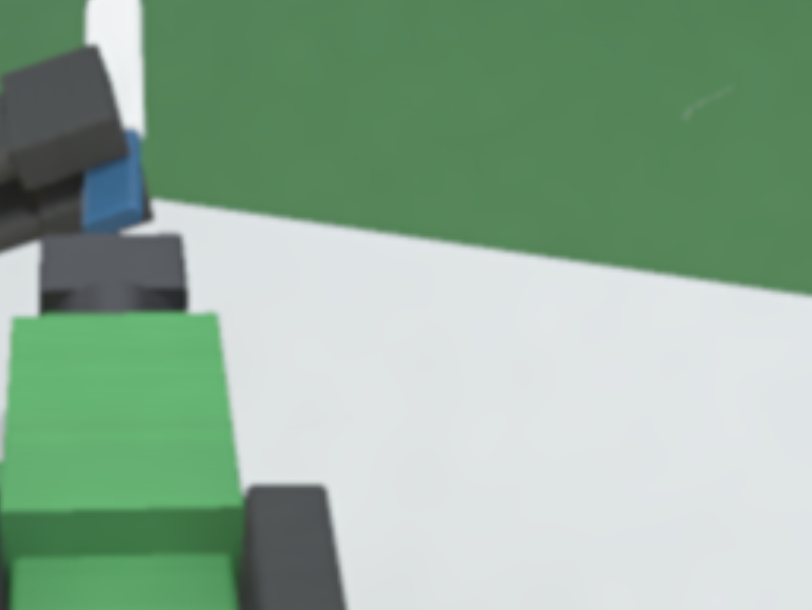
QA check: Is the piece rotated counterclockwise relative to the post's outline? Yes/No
No
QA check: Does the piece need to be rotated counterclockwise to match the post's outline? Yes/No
Yes
